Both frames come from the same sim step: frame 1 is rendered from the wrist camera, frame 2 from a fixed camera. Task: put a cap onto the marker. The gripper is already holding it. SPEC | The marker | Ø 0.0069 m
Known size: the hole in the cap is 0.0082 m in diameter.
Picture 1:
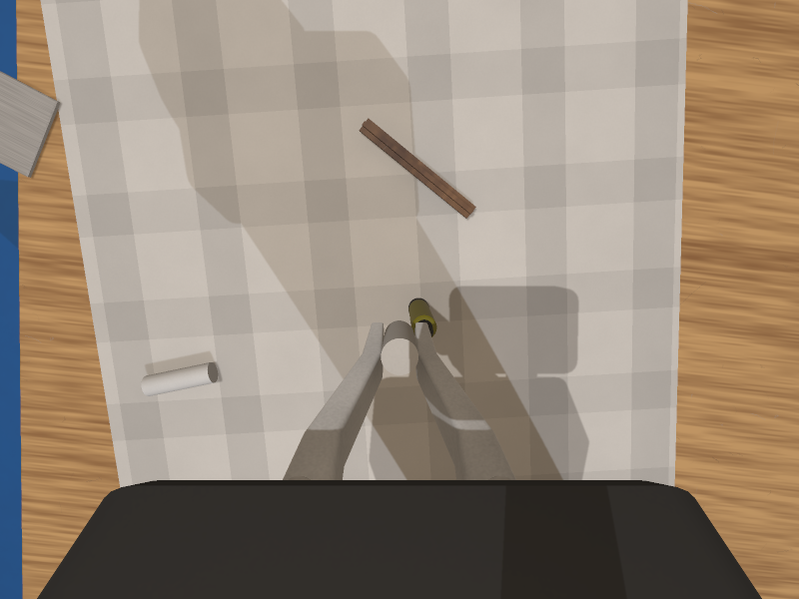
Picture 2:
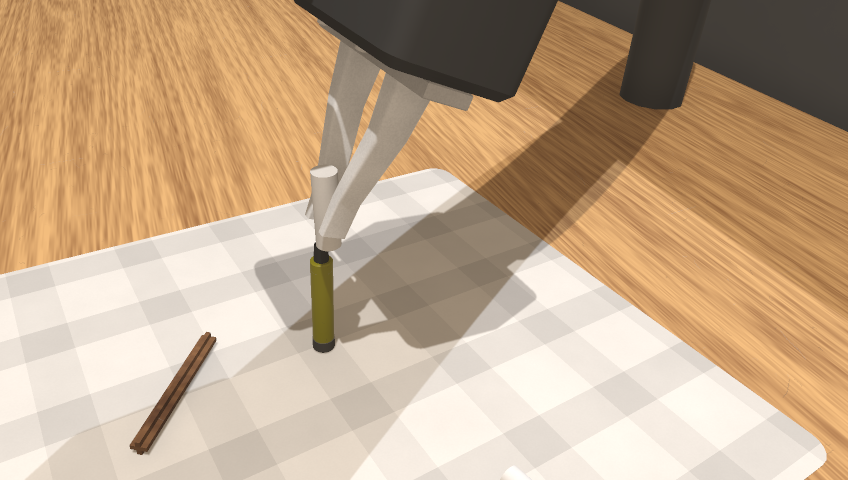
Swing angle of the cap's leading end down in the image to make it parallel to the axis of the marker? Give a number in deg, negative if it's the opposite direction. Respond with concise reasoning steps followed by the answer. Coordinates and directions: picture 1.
Leading end at [399, 334]
30 mm back along its center line: [399, 352]
If it were straight, that would be at [399, 356]
The difference has a component of 3.9 px up in the image
At about 3.19 px/mm, that's 3.9 / 3.19 = 1.2 mm
Its back end leans asin(1.2 / 30) = 2° that way, so its leading end points down in the image
Answer: -2
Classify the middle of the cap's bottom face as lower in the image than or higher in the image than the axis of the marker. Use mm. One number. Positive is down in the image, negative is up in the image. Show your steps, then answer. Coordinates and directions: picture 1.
Leading end at [399, 334], marker at [426, 335]
Gap along the axis ≈ 0.7 mm
Pushed straight on, it lands at [399, 334]
Its miss has a component of 0.8 px up in the image
Scale that way ≈ 2.61 px/mm
Offset = 0.8 / 2.61 = 0.3 mm
Answer: -0.3
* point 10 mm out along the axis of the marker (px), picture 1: [428, 341]
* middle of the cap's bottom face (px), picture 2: [328, 244]
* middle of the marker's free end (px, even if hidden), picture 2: [320, 234]
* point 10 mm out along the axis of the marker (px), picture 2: [320, 214]
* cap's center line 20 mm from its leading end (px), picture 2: [326, 204]
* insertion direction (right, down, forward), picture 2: [-0.06, 0.84, 0.54]
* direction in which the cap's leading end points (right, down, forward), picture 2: [-0.02, 0.83, 0.56]
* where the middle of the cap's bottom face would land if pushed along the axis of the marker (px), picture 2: [329, 245]
